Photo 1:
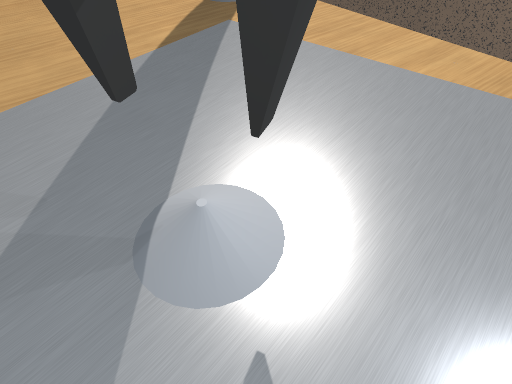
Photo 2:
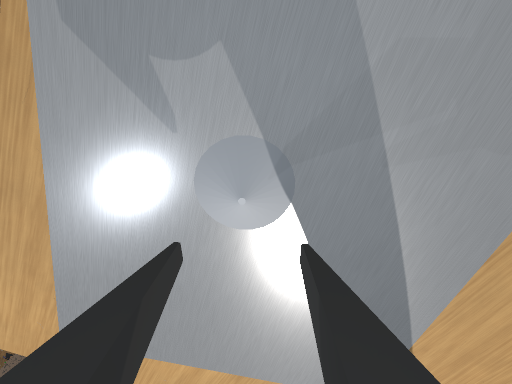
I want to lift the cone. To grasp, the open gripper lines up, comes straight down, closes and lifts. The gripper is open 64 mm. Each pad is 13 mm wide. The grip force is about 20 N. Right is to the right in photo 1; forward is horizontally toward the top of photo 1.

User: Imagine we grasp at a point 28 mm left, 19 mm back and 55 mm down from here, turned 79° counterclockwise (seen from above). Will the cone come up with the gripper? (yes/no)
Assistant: no
